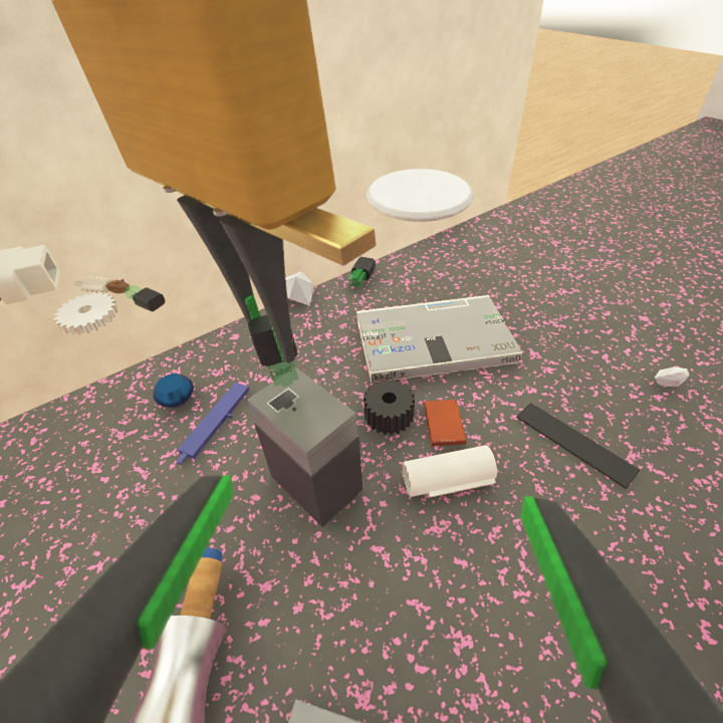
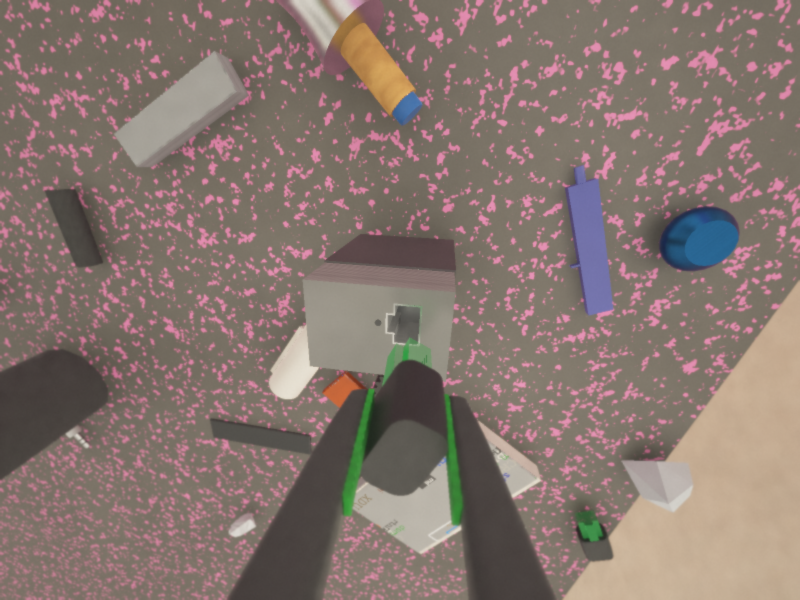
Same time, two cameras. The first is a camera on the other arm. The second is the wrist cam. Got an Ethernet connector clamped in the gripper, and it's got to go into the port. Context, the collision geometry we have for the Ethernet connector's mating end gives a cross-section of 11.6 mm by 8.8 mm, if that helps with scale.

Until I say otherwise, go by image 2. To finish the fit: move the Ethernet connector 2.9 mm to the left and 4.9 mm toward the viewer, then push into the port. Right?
Not yet. Tilt the Ethernet connector's rear end 4° to the left and 2° away from the viewer, pivoting on its tip. Turn it 28° anticlockwise, as seen from its rear end. Then make that move, and guide it straight in.
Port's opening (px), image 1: (283, 399)
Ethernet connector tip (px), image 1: (286, 378)
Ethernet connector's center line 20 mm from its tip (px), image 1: (275, 347)
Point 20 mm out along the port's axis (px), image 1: (276, 371)
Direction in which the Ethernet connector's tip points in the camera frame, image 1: [0.11, 0.74, 0.67]
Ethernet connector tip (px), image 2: (409, 358)
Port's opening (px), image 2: (406, 325)
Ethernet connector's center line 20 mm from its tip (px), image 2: (406, 406)
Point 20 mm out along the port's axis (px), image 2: (397, 362)
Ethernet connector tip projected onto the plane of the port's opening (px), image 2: (413, 341)
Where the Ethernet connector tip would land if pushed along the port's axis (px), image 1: (288, 391)
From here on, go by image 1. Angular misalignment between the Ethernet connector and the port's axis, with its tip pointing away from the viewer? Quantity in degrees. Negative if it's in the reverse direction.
-3
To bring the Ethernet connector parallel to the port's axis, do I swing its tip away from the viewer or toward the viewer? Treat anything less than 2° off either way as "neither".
Away
